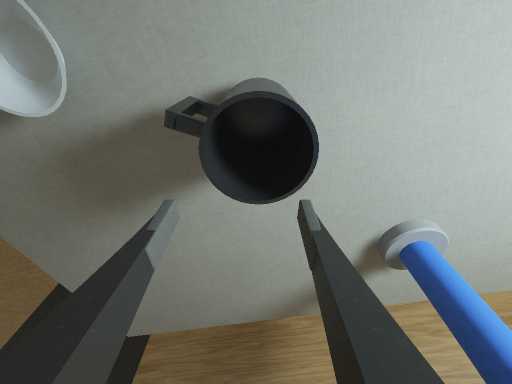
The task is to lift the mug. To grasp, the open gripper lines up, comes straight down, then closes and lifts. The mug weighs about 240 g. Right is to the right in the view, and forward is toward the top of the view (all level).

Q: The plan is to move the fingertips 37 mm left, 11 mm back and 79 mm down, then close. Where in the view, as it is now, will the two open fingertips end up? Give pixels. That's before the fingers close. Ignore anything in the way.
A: [167, 163] and [239, 163]

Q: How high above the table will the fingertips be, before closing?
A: 59 mm

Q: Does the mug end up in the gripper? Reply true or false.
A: true

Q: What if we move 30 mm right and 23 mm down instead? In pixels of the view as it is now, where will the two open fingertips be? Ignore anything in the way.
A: [237, 186] and [339, 186]

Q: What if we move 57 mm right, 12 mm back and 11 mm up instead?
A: [285, 240] and [408, 241]
